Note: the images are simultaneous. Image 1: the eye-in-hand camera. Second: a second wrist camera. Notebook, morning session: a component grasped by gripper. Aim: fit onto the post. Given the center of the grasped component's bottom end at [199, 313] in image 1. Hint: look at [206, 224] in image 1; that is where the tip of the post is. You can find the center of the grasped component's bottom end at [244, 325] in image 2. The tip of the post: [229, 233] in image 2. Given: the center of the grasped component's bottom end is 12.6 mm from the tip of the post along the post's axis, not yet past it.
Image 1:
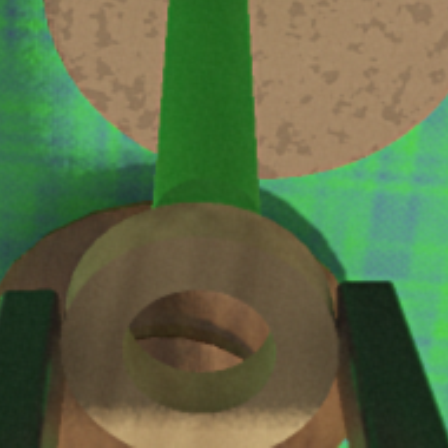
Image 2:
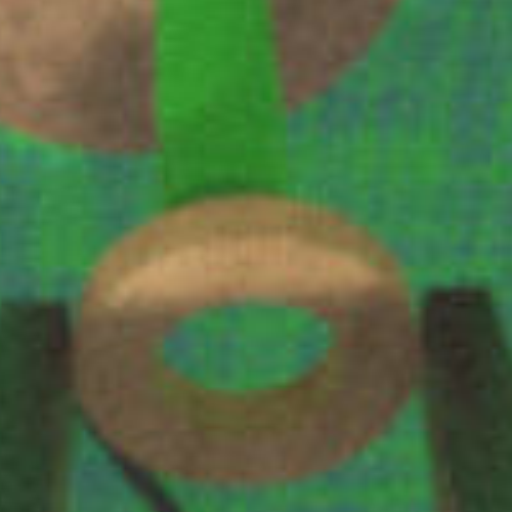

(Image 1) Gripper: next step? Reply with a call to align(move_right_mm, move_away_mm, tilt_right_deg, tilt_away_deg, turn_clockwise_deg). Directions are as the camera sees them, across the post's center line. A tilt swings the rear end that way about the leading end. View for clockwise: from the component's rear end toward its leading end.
align(0.6, -0.6, 0, 0, 0)
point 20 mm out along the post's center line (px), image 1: [204, 366]
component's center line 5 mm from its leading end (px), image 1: [198, 351]
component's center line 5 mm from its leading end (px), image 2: [248, 369]
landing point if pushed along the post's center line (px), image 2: [236, 228]
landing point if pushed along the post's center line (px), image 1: [200, 228]
